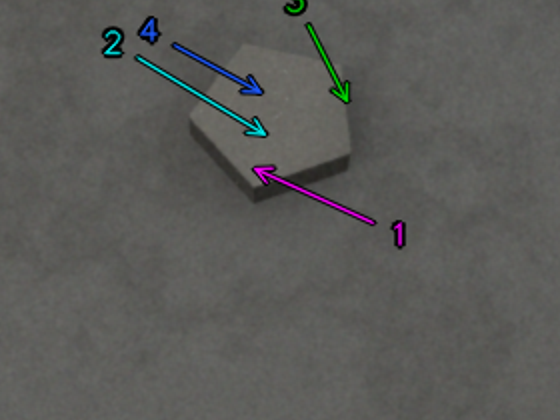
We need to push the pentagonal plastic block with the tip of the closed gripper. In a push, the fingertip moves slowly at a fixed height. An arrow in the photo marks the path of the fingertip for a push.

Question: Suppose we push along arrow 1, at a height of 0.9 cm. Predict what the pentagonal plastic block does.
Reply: It slides, and turns clockwise by about 30° (seen from above).
